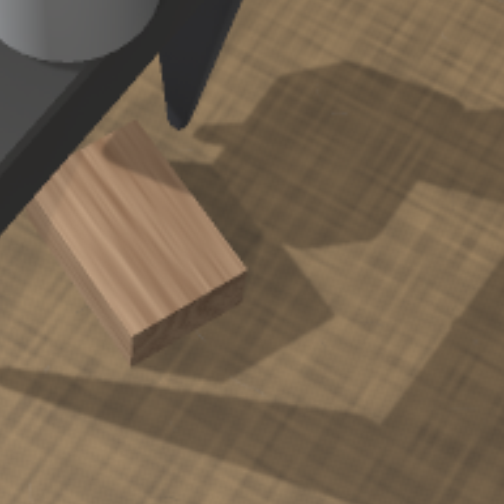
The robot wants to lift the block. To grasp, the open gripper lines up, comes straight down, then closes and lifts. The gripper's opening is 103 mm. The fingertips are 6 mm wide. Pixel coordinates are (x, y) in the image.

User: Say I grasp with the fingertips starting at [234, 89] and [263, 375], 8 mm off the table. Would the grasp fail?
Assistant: Yes
